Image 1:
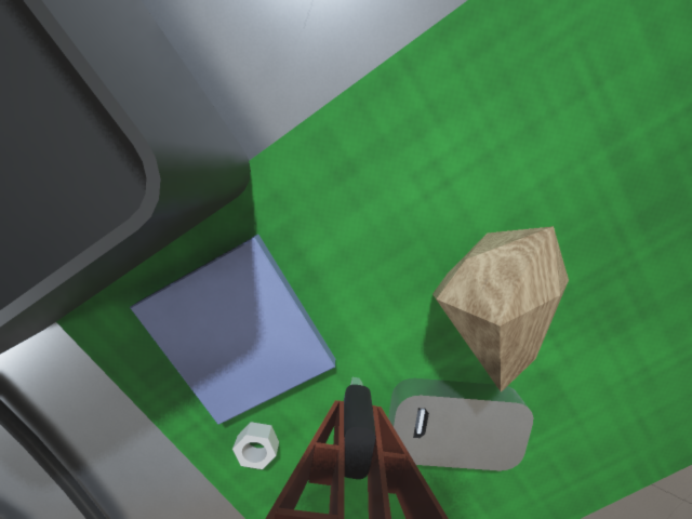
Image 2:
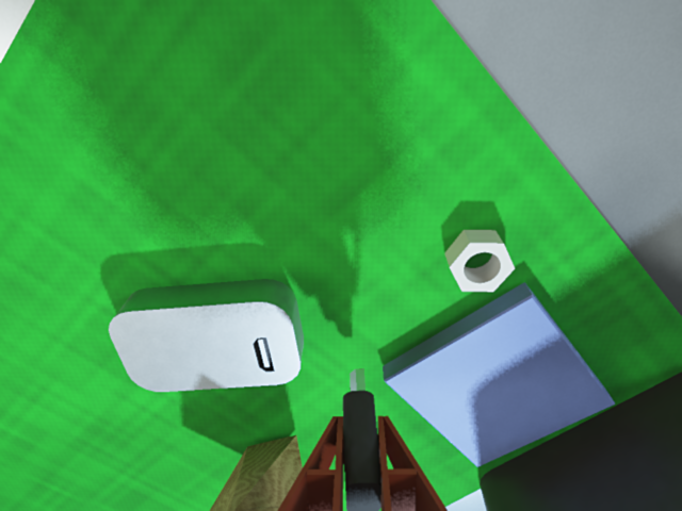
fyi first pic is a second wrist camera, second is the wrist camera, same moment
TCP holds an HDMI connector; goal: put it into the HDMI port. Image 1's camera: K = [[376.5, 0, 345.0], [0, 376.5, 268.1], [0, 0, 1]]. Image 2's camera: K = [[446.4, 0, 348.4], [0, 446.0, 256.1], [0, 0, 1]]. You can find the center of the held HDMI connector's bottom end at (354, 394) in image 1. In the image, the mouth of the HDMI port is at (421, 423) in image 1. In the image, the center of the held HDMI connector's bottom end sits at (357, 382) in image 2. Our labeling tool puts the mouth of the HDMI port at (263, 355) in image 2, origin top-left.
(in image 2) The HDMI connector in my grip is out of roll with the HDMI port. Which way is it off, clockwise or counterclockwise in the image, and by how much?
Clockwise, by 4°.

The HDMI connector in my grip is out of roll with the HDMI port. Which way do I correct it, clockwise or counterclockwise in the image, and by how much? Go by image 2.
Counterclockwise, by 4°.

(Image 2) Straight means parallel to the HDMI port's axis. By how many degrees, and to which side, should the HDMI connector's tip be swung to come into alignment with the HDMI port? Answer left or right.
3 degrees, right

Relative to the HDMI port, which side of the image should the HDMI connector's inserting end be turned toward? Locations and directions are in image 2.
Right

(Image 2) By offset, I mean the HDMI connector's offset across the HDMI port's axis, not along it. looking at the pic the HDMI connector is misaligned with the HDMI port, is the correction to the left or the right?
to the left

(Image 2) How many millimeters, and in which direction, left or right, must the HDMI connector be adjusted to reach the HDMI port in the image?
30.3 mm, left

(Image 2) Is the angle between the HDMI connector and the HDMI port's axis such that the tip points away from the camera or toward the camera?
Toward

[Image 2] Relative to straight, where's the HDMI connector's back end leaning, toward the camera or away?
It's leaning away from the camera.

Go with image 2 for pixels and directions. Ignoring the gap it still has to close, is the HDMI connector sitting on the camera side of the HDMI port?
No

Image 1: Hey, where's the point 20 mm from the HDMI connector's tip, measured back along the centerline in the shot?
(356, 423)

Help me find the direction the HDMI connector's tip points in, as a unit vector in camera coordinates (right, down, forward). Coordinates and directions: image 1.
[0.01, -0.15, 0.99]

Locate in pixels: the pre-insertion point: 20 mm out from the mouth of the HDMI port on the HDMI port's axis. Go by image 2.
(250, 406)

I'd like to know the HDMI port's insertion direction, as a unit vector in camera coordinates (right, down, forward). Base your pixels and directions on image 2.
[0.01, -0.50, 0.87]

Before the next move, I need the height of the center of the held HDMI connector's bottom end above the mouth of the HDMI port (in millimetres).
1.9

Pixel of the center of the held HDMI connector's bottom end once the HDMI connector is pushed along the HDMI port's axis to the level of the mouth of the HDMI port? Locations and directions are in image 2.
(357, 378)

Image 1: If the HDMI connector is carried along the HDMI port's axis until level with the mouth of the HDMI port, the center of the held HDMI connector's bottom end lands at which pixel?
(354, 391)
